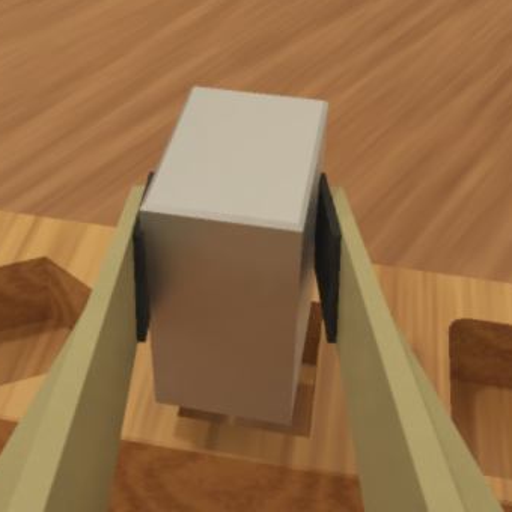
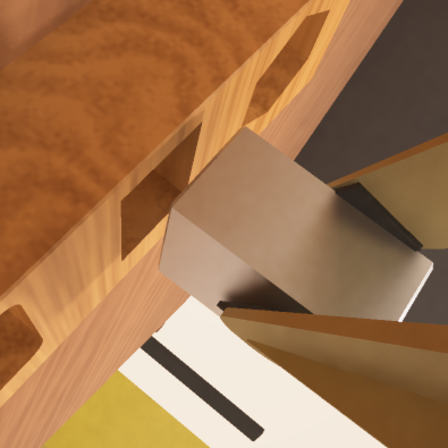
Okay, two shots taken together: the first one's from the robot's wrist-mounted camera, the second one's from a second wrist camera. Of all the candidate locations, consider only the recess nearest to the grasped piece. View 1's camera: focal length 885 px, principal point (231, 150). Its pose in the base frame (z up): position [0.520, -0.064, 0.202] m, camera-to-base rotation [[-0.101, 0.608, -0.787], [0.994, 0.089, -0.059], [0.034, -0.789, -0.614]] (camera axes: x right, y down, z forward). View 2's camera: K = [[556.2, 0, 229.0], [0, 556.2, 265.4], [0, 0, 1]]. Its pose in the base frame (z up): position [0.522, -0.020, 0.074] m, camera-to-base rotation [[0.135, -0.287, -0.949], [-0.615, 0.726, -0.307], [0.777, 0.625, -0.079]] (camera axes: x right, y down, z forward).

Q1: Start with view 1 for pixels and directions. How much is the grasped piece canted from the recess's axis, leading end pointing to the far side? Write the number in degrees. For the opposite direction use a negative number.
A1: 0
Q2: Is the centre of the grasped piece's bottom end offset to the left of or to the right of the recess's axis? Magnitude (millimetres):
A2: 3.8 mm left
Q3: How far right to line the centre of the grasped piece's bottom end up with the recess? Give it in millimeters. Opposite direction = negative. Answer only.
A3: 3.8
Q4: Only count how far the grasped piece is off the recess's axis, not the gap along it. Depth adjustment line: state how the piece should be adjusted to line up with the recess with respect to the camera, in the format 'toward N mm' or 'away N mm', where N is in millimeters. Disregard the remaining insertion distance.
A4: away 4.7 mm
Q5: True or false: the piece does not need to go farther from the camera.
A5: False
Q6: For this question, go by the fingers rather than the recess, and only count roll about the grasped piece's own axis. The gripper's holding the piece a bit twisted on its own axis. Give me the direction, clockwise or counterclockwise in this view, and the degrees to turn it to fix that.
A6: Counterclockwise, 11°
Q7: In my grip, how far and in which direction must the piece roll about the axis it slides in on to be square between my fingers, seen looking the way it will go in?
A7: 11° counterclockwise
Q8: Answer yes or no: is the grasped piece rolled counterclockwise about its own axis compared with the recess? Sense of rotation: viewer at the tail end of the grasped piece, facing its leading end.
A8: no
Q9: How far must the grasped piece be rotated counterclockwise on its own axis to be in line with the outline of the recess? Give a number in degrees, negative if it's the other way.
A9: 2
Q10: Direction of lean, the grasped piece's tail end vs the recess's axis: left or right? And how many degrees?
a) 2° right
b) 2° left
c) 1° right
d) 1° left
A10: b
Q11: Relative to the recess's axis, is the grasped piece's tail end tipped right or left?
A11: left
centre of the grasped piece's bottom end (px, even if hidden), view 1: (239, 344)
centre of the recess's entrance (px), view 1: (255, 355)
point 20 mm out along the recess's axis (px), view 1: (260, 296)
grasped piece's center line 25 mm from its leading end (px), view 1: (240, 264)
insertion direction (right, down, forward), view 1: [-0.03, 0.79, 0.61]
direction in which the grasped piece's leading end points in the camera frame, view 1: [0.00, 0.79, 0.61]
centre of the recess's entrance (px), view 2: (158, 197)
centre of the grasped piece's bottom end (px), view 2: (195, 202)
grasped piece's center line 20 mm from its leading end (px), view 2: (258, 248)
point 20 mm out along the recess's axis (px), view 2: (217, 244)
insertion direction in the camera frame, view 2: [-0.78, -0.63, 0.08]
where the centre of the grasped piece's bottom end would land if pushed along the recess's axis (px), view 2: (168, 180)
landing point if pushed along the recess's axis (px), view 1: (238, 370)
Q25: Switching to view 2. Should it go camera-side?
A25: No.
